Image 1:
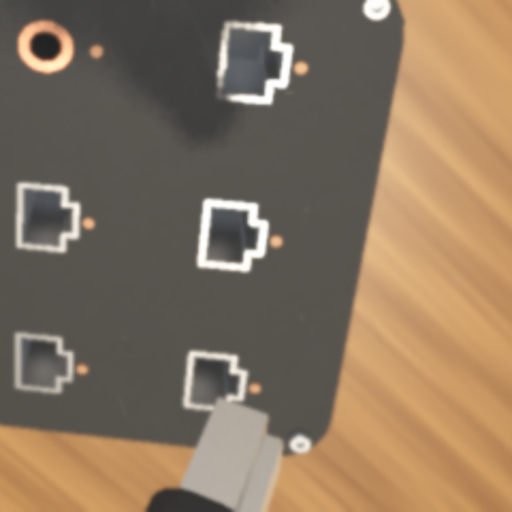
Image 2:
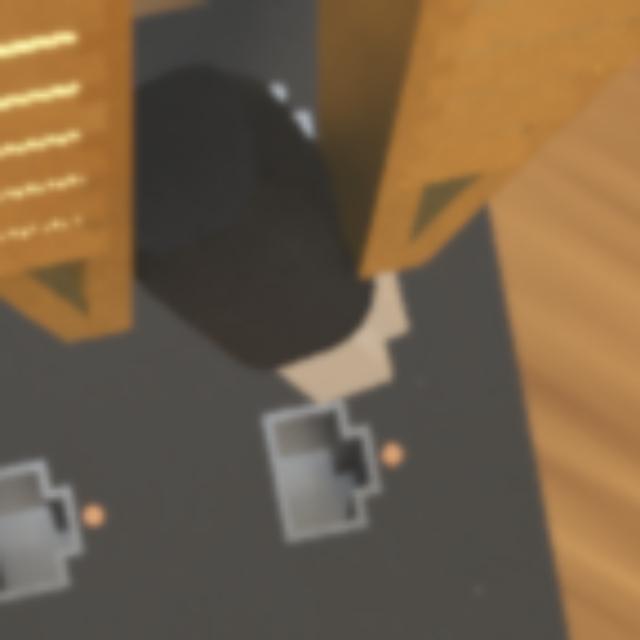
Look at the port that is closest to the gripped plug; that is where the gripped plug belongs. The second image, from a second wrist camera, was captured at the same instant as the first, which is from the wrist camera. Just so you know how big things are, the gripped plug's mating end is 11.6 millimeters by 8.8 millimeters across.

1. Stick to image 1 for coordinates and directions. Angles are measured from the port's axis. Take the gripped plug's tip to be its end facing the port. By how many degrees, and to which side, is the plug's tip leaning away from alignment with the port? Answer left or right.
19.6 degrees, right
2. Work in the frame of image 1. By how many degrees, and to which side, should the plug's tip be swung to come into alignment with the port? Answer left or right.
19.6 degrees, left
